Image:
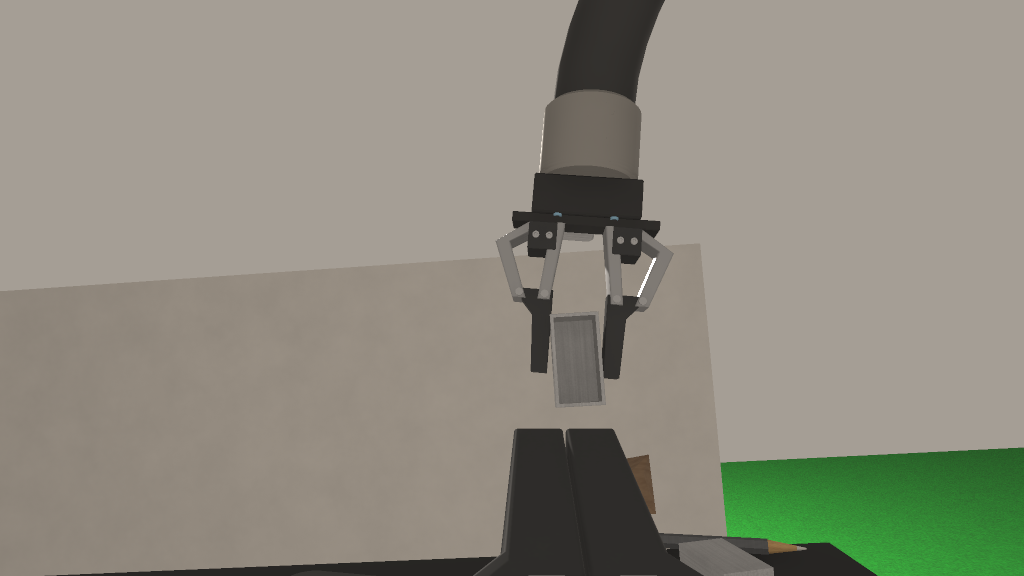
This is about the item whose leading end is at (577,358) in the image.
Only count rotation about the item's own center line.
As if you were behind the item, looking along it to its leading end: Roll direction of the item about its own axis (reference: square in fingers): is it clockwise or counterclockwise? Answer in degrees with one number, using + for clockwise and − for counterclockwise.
8
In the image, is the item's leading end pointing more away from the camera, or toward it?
Toward
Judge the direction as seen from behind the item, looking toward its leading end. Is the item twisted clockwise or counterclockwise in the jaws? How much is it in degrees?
Clockwise, 8 degrees
